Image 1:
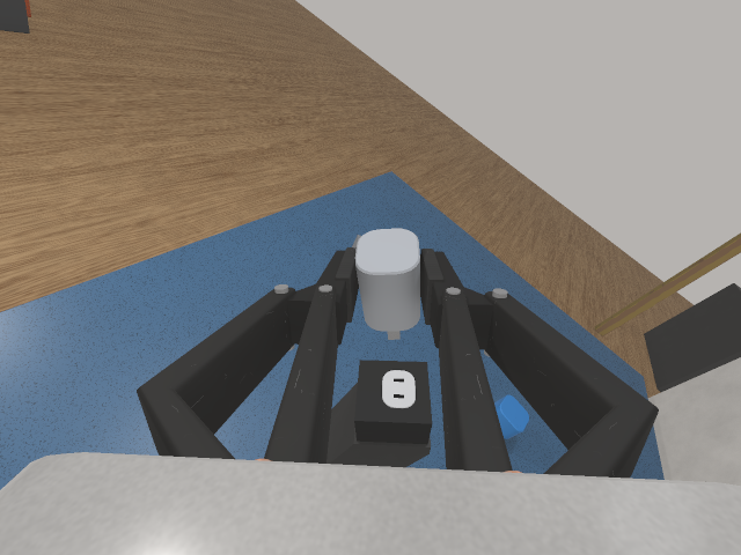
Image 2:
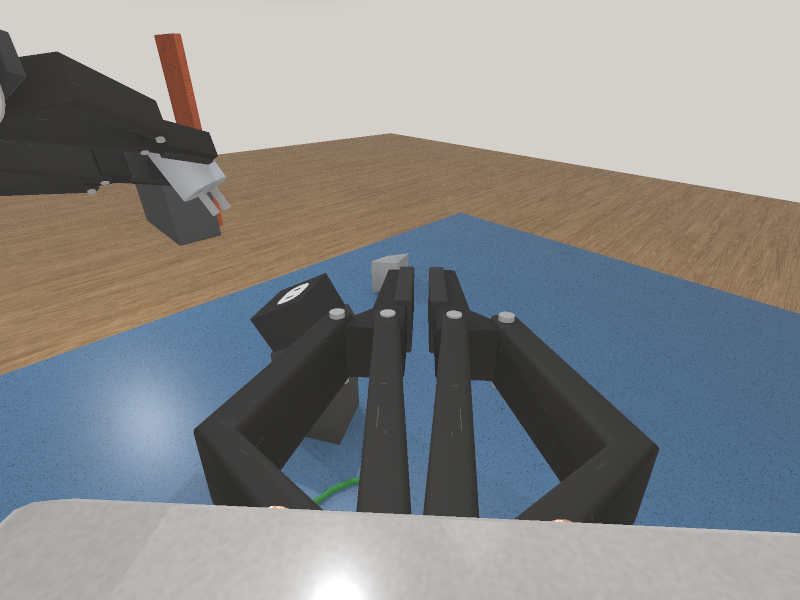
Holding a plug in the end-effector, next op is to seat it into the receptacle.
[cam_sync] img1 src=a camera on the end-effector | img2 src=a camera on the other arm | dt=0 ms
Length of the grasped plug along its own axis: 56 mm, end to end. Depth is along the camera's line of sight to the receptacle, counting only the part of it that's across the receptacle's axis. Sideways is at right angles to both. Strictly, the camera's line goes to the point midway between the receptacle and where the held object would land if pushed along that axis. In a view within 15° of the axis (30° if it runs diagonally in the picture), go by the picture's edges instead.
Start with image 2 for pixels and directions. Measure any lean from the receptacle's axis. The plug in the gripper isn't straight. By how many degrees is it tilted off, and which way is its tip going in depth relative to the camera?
3°, tip toward the camera

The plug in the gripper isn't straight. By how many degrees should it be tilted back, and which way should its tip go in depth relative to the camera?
3°, tip away from the camera

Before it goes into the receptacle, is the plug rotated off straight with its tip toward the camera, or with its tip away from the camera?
It's rotated with its tip toward the camera.

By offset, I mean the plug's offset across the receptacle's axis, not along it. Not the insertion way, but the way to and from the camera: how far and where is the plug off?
4 mm too close to the camera

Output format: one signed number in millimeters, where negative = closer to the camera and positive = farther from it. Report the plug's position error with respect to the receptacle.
-4

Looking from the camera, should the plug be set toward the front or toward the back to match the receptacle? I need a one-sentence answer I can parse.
It should be set toward the back.

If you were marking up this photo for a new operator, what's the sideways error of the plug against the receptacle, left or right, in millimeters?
Left, 11 mm

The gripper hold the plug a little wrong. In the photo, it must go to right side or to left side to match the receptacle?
Right side

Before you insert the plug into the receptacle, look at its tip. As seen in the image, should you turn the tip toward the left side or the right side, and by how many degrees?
The left side, 4 degrees
